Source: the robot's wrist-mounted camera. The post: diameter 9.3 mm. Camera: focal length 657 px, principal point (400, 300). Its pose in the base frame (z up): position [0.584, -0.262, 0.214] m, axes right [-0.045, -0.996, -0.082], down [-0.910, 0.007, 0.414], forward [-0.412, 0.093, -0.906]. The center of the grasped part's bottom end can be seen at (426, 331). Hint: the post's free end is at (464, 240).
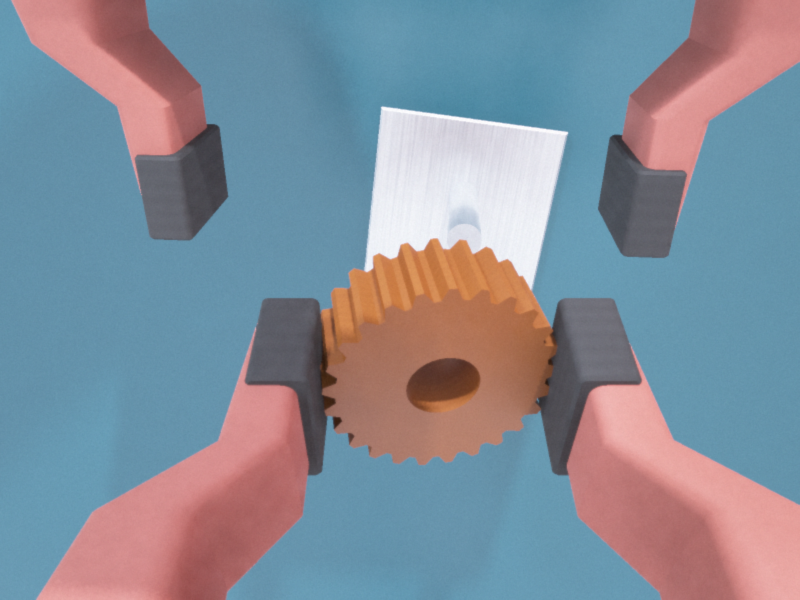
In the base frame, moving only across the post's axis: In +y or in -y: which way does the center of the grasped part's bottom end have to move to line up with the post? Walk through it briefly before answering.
Move right ≈ 7.0 mm, along [-0.04, -1.00, 0.00]
Move away from the camera ≈ 8.1 mm, along [-1.00, 0.04, 0.00]
y: 7.0 × -1.0 + 8.1 × 0.04 = -6.7 mm
Answer: -y

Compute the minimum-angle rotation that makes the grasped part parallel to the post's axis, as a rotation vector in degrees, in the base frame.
[-13, 14, 0]

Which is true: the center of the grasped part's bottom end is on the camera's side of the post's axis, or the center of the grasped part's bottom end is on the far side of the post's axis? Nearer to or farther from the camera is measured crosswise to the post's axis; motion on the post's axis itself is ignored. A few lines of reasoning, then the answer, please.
Leading end at (426, 331), post at (464, 240)
Gap along the axis ≈ 69.4 mm
Pushed straight on, it lands at (438, 210)
Its miss has a component of 29.4 px towards the camera
Scale that way ≈ 3.62 px/mm
Offset = 29.4 / 3.62 = 8.1 mm
Answer: Camera's side

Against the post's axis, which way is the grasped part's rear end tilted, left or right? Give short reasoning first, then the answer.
Leading end at (426, 331)
10 mm back along its center line: (439, 372)
If it were straight, that would be at (424, 361)
The difference has a component of 15.6 px right
At about 6.51 px/mm, that's 15.6 / 6.51 = 2.4 mm
Its rear end leans asin(2.4 / 10) = 14° that way, so its leading end points left
Answer: Right

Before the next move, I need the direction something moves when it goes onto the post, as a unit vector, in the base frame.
[0.00, 0.00, -1.00]

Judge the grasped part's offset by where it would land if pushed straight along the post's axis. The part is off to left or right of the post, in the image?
Left

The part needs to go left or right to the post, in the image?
Right

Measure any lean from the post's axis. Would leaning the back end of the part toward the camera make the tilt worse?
No

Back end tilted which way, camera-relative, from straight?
Away from the camera.
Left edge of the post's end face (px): (446, 240)
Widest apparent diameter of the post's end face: 35 px
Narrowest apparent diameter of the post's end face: 33 px
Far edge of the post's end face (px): (463, 256)
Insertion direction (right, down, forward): [0.08, -0.41, 0.91]
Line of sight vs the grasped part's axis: 42°
